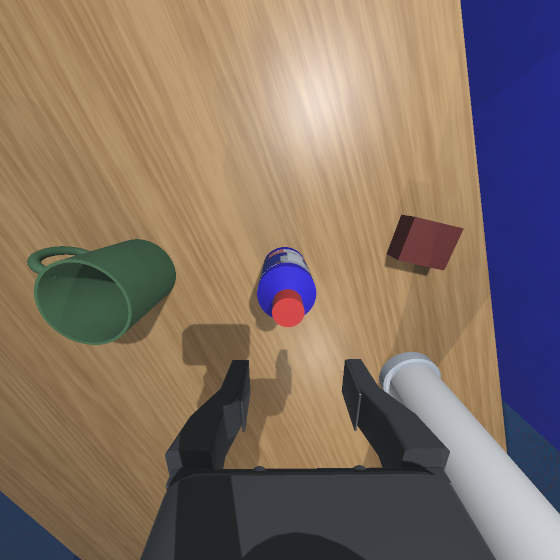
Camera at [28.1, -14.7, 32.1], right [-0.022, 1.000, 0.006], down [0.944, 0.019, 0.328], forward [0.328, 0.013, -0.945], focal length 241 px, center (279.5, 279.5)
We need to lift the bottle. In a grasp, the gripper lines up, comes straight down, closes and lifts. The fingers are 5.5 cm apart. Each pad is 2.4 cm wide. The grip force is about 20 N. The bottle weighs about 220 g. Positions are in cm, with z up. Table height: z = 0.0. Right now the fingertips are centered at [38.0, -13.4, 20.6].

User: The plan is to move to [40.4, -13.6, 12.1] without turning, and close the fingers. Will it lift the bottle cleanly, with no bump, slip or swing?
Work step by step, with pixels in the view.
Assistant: Open fingertips: [258, 333] and [316, 333]
Their height above the table: 12.1 cm
Way in: clear.
Between the pads: nothing. They close 0.4 cm to the side of it.
Answer: No.
